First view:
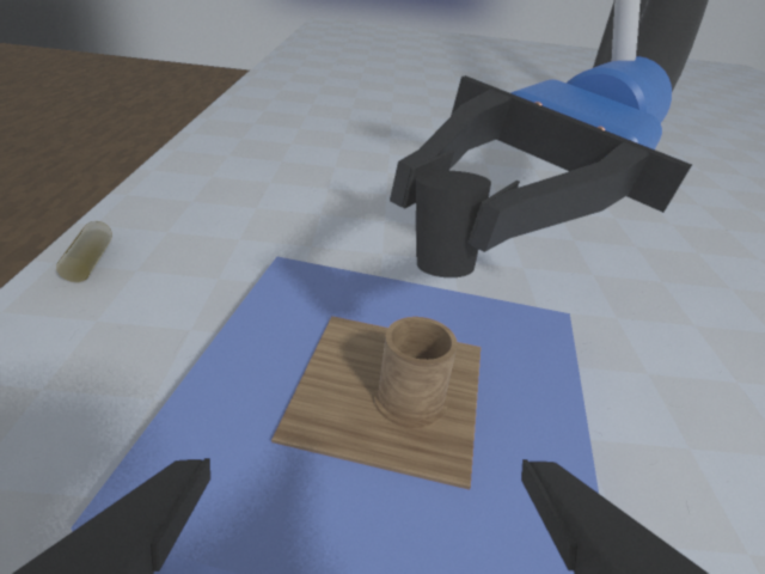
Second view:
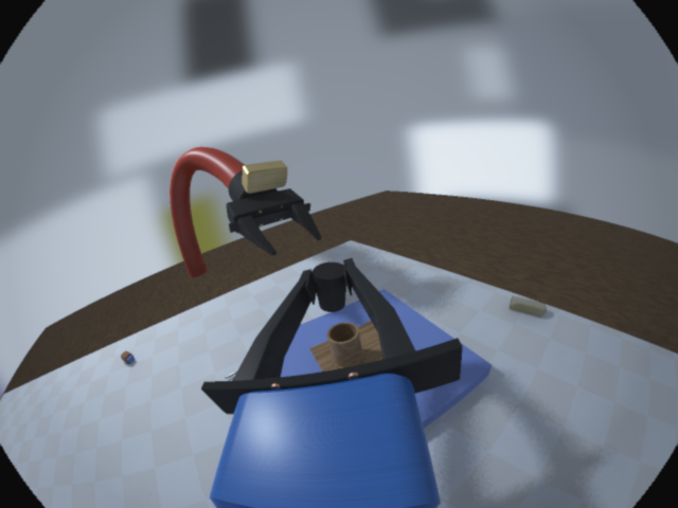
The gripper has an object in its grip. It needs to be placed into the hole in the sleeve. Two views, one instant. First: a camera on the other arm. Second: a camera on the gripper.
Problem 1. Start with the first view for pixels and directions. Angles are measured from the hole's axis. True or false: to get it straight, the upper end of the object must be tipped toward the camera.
True

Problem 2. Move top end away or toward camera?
toward

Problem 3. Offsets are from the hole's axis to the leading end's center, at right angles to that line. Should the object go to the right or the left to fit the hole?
It should go to the left.

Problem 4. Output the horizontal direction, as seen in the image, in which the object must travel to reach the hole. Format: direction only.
left

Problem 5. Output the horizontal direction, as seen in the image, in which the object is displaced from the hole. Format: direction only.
right

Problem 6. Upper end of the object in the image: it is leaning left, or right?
left

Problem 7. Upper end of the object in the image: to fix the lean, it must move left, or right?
right

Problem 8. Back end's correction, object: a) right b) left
a

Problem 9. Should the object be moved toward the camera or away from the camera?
toward the camera

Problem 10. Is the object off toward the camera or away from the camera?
away from the camera
